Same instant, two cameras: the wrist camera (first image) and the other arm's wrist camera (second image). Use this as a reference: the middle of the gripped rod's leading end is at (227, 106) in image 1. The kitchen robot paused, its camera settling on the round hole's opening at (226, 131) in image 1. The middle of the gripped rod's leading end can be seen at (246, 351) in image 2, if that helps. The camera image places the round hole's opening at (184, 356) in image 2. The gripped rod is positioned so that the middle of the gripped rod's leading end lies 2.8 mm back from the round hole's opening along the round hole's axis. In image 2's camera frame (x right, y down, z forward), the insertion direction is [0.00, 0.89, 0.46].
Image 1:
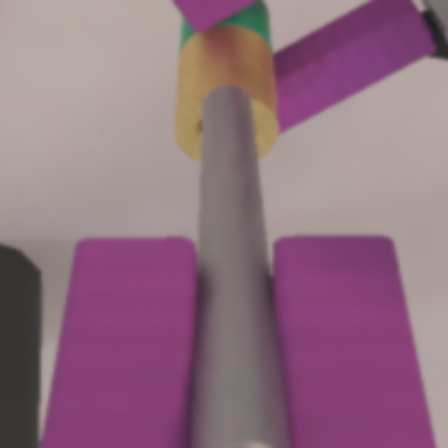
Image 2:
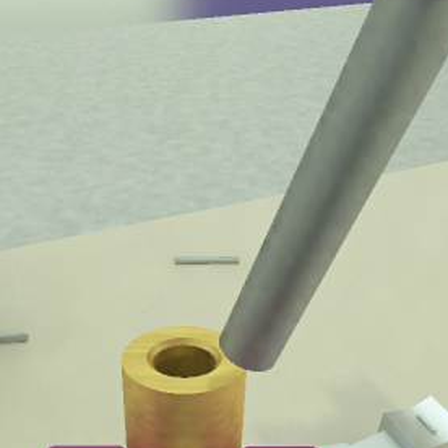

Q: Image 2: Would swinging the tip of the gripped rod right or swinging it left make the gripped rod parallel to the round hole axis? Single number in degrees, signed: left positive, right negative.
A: -18
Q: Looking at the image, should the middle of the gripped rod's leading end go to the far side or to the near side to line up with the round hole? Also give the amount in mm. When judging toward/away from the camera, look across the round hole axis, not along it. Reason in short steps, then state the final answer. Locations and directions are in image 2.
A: Image 2: tip at (246, 351), round hole at (184, 356)
Image 1: tip at (227, 106), round hole at (226, 131)
Let g be the gap along the axis, d the offset away from image 2's camera, and s the offset to the right in image 2
s ≈ 6.2 mm
In image 2 it looks 0.5 mm out along the axis: 0.85 g + 0.53 d - 0.03 s = 0.5
In image 1 it looks 0.1 mm across the axis (right is positive): -0.9 d - 0.43 s = 0.1
Solving: g = 2.7 mm, d = -3.1 mm
So: Far side, 3.1 mm
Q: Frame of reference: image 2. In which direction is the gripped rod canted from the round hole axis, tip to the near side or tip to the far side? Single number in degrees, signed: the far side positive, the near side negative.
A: +9
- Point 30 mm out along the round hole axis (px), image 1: (227, 354)
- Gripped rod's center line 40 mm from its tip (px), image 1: (236, 333)
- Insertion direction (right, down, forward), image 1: [0.01, -0.61, 0.79]
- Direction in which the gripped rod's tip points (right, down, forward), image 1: [0.00, -0.31, 0.95]
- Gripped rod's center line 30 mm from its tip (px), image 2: (416, 17)
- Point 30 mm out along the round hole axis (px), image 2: (185, 32)
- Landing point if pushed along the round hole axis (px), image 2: (245, 375)
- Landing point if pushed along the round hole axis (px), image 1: (227, 91)
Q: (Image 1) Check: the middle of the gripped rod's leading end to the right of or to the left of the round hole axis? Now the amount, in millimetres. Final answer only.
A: Right, 0.1 mm
